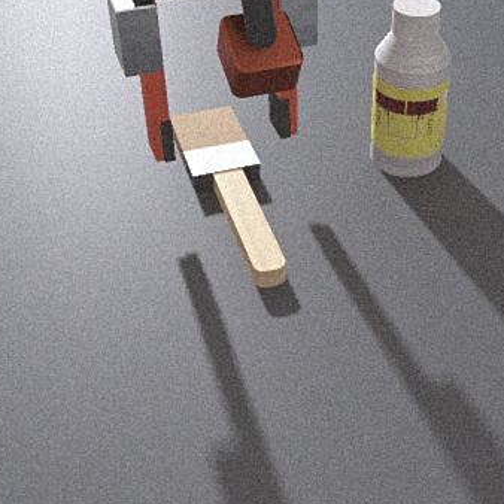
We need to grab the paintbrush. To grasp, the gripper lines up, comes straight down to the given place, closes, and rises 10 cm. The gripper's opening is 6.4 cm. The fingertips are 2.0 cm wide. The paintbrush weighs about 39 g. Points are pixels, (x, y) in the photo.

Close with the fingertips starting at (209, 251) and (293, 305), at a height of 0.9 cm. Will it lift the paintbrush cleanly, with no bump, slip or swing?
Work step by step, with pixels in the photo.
Way in: clear.
The fingers overlap it by 0.3 cm from their tips.
They meet a corner or a slope.
That's too steep for friction to hold.
Answer: No.
